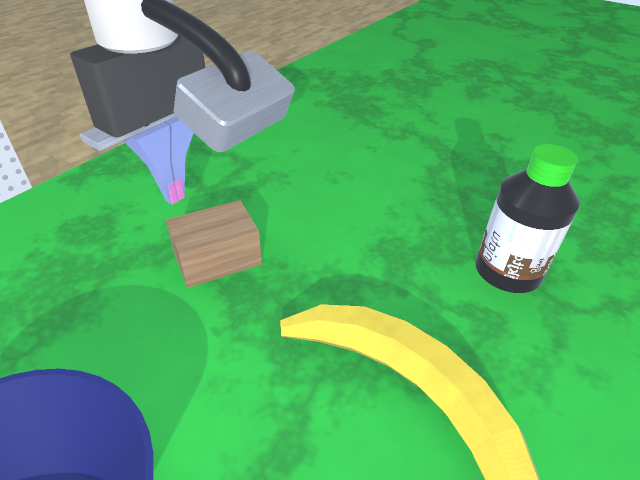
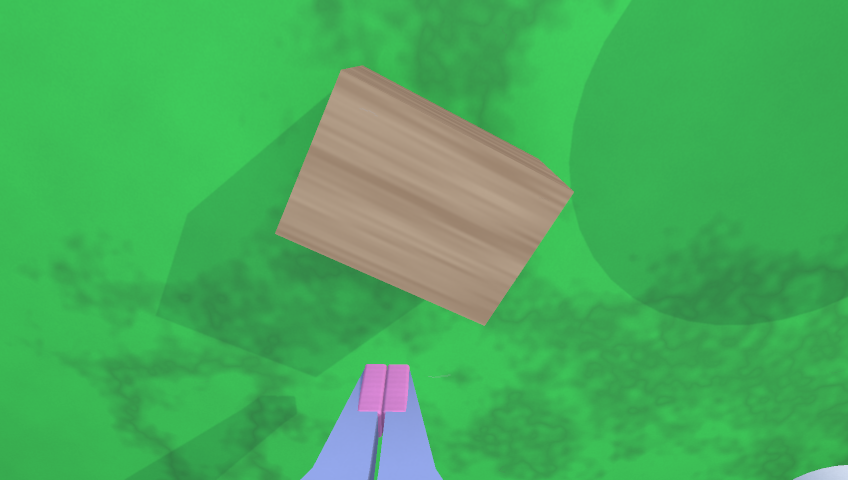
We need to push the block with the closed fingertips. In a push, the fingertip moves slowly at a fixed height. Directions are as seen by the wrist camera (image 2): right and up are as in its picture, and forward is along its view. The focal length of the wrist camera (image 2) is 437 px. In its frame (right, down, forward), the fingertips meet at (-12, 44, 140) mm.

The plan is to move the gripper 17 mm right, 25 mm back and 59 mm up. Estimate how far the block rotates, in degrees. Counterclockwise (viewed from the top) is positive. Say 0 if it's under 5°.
33

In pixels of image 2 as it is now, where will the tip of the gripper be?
(445, 179)
